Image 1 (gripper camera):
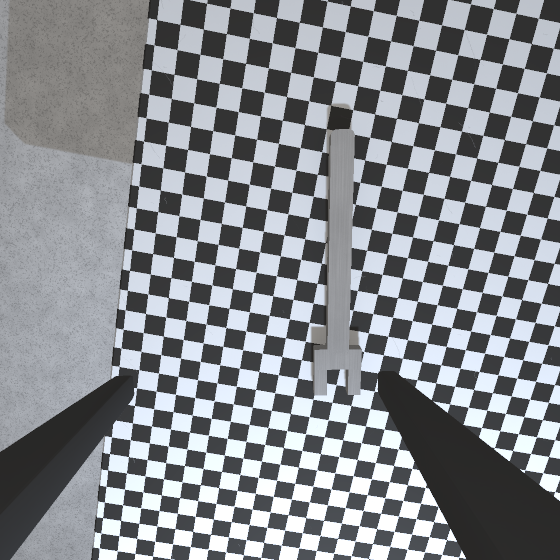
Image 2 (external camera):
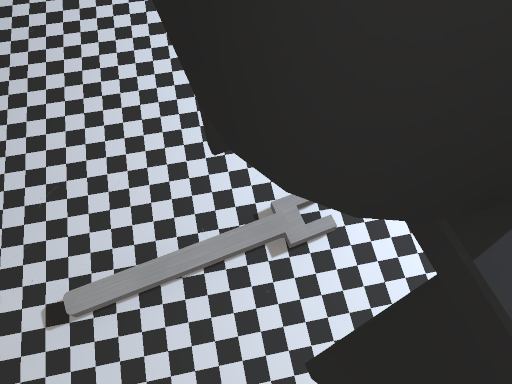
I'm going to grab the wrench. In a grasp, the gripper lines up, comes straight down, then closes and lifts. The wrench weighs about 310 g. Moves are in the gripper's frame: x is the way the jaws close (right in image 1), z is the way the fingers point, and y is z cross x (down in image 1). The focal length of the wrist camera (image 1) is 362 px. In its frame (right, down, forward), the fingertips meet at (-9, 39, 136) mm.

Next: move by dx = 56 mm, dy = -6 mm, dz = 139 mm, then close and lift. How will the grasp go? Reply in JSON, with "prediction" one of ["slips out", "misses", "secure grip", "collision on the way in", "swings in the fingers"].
{"prediction": "misses"}

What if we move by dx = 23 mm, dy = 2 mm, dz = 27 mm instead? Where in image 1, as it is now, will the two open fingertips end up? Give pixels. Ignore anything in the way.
(209, 360) and (413, 357)

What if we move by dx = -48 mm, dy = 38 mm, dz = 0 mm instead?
(20, 475) and (252, 471)
